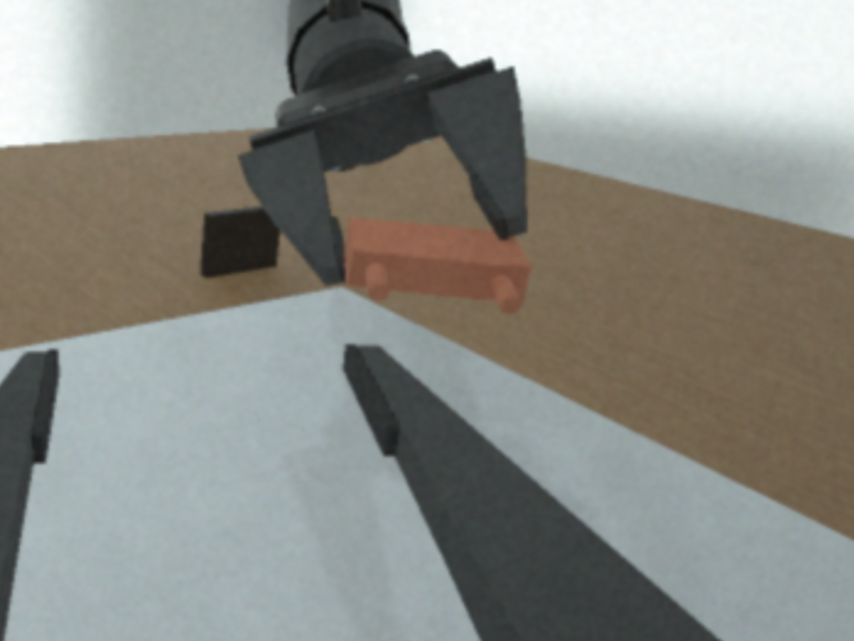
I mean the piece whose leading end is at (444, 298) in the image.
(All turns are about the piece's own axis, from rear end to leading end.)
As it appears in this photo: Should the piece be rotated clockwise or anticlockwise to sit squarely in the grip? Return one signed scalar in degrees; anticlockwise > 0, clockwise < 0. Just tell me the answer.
23

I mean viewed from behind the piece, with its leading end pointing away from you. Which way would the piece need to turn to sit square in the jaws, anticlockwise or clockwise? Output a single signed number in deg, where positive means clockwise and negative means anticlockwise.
23
